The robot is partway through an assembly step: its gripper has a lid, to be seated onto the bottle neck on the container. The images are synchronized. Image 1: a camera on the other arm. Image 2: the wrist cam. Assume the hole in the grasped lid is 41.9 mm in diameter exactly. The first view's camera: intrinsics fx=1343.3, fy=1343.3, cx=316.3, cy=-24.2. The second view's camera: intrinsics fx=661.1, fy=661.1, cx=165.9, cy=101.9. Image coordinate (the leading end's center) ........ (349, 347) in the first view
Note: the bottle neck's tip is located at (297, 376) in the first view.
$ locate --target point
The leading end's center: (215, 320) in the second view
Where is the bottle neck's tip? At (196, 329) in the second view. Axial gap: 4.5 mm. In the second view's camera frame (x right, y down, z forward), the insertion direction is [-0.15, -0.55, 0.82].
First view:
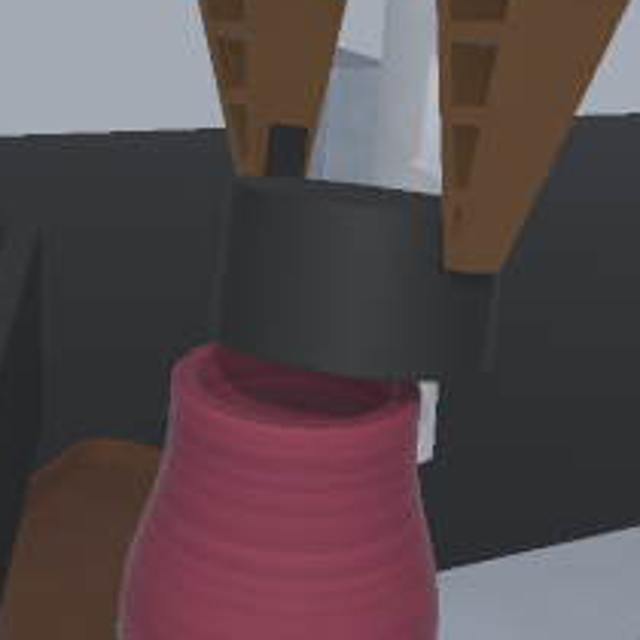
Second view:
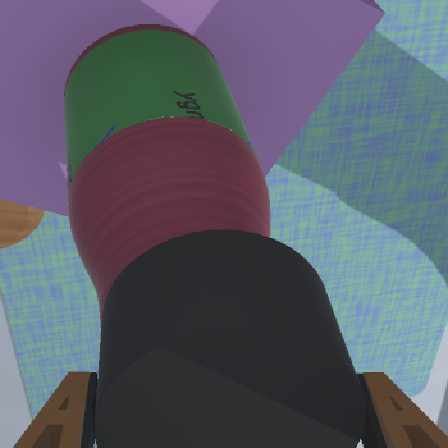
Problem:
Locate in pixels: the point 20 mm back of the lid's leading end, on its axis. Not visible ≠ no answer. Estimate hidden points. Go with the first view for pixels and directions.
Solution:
(363, 224)
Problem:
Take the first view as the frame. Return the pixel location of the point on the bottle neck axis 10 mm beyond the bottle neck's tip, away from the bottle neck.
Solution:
(302, 316)
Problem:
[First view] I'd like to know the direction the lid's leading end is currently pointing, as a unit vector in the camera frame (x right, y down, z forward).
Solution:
[-0.12, 0.99, -0.08]
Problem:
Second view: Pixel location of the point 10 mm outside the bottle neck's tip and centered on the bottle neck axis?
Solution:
(205, 370)
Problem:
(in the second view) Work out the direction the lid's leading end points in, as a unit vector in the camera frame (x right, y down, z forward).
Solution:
[-0.04, -0.44, 0.90]
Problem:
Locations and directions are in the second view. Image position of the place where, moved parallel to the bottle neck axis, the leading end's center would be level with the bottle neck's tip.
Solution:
(210, 302)
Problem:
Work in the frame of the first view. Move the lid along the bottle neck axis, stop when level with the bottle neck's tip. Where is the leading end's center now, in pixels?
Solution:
(347, 374)
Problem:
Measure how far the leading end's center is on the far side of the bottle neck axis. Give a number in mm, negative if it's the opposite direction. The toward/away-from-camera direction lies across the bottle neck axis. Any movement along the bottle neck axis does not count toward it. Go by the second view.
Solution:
-7.4
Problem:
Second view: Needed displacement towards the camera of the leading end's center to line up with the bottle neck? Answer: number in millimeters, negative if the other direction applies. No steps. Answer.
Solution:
-7.4
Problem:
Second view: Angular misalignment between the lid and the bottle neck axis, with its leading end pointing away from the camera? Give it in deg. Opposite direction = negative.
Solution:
9
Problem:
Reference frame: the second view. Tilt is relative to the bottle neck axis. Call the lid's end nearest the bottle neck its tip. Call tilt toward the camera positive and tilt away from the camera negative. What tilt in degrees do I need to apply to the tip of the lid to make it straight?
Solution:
+9°
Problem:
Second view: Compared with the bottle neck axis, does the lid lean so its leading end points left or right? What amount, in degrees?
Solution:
Right, 5°
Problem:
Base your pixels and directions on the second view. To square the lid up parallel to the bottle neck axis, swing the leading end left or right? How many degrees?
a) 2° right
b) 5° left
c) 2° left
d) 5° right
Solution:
b
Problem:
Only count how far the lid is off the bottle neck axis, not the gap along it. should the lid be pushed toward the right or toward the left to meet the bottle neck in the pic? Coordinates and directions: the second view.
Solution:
toward the left
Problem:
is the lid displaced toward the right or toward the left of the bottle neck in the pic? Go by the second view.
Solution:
toward the right
